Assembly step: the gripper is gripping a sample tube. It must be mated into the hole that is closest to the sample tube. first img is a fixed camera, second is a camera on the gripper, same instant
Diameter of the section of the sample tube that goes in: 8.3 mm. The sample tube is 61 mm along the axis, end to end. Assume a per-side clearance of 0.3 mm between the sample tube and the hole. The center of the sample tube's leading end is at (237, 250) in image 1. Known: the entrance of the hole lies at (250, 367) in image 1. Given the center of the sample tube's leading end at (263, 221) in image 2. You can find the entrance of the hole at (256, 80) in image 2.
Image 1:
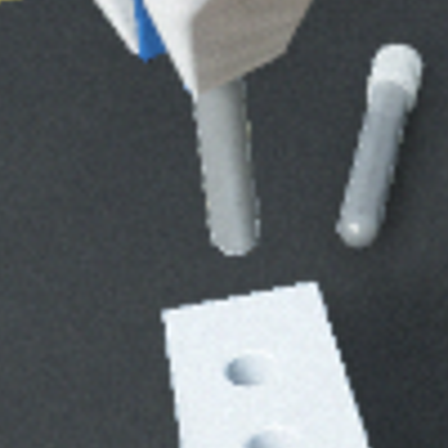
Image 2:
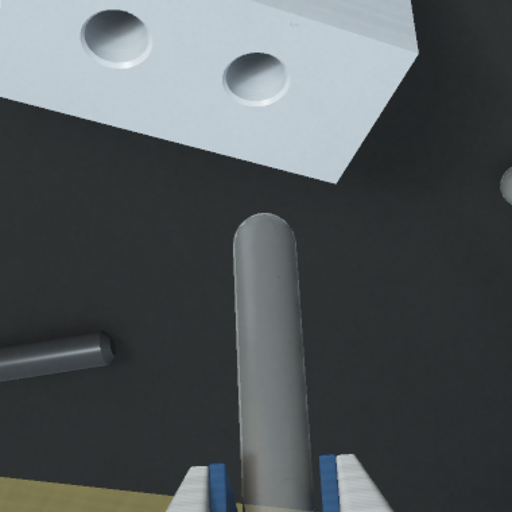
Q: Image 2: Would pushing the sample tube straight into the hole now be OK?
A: Yes. It's lined up and straight, so guide it straight in.
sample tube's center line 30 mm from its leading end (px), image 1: (220, 106)
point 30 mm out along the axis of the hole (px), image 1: (234, 231)
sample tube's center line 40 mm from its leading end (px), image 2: (277, 488)
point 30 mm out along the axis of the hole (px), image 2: (265, 244)
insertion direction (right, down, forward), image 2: [-0.05, -0.89, 0.46]
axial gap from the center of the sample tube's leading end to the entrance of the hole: 26.1 mm
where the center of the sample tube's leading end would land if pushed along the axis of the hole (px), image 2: (255, 80)
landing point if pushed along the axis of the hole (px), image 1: (251, 367)
